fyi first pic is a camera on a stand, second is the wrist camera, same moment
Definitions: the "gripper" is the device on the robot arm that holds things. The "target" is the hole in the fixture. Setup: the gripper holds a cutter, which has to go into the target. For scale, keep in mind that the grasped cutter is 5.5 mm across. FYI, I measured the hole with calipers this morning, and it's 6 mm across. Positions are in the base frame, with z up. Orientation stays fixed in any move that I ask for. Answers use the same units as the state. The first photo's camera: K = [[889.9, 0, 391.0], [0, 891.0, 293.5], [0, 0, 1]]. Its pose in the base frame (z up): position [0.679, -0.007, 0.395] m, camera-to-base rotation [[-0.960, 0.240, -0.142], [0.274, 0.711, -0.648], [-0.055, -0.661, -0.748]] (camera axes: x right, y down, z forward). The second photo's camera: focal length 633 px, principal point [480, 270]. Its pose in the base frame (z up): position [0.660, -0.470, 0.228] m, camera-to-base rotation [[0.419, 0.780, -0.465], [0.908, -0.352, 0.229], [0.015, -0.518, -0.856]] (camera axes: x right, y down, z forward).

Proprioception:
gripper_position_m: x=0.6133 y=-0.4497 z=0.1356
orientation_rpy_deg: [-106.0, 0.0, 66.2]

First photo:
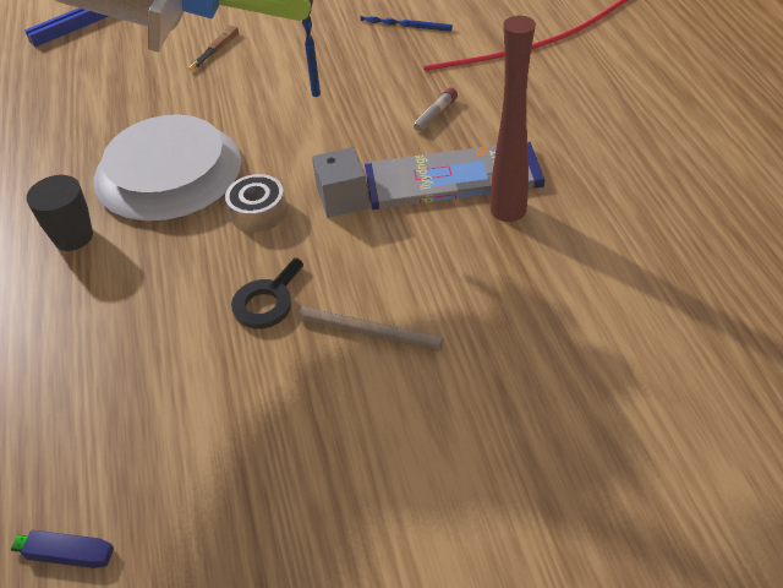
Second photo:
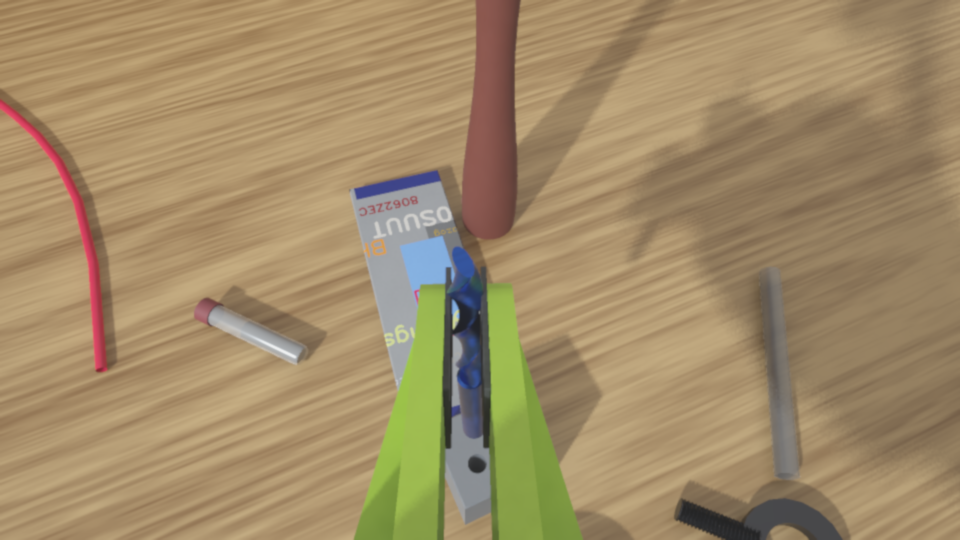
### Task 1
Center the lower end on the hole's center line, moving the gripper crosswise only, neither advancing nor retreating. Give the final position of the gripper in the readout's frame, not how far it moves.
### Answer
x=0.6102 y=-0.4469 z=0.1356
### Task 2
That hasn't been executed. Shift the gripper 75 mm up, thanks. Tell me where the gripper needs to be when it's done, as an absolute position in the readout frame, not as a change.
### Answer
x=0.6133 y=-0.4497 z=0.2106
